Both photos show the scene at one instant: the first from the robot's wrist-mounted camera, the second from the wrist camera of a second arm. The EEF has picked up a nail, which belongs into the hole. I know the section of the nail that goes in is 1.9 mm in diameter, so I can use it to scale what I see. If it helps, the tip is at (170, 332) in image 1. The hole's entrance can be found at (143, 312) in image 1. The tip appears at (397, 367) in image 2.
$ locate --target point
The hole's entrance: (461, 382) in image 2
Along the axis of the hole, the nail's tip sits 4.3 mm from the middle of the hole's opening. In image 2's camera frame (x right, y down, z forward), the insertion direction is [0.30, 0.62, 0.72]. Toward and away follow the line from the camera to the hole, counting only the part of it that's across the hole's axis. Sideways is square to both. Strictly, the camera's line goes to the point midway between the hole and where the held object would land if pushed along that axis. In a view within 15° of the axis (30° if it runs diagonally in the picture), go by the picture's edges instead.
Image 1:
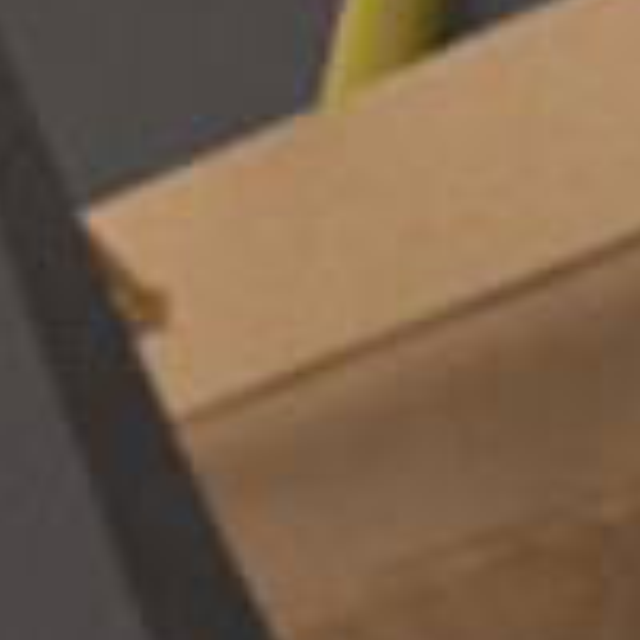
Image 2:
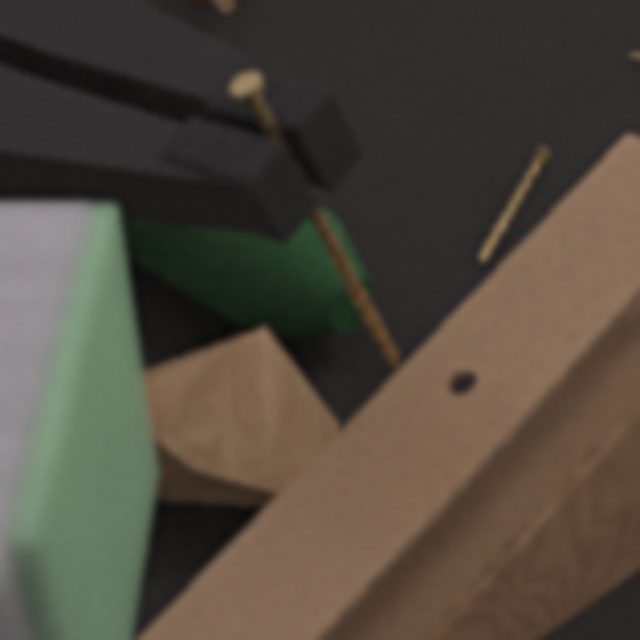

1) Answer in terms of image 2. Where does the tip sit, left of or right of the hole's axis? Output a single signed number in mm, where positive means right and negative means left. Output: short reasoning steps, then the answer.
Tip at (397, 367), hole at (461, 382)
Gap along the axis ≈ 4.3 mm
Pushed straight in, it lands at (406, 383)
Its miss has a component of 50.3 px left
Scale that way ≈ 6.51 px/mm
Offset = 50.3 / 6.51 = 7.7 mm
=> -7.7
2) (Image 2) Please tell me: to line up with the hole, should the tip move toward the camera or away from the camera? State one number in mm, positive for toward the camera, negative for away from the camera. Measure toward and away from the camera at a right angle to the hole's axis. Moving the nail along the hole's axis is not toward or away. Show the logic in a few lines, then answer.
Image 2: tip at (397, 367), hole at (461, 382)
Image 1: tip at (170, 332), hole at (143, 312)
Let g be the gap along the axis, d the offset away from image 2's camera, and s the offset to the right in image 2
s ≈ -7.7 mm
In image 2 it looks 6.3 mm out along the axis: 0.65 g + 0.76 d + 0.02 s = 6.3
In image 1 it looks -2.2 mm out along the axis: 0.79 g - 0.35 d + 0.51 s = -2.2
Solving: g = 4.3 mm, d = 4.8 mm
=> 4.8
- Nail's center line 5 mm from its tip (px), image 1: (129, 289)
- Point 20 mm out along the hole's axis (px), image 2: (422, 300)
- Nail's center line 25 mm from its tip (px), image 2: (340, 260)
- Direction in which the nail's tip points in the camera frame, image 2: [0.31, 0.63, 0.71]
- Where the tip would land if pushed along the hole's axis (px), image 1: (205, 370)
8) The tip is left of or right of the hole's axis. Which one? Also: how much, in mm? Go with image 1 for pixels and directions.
Right, 0.4 mm
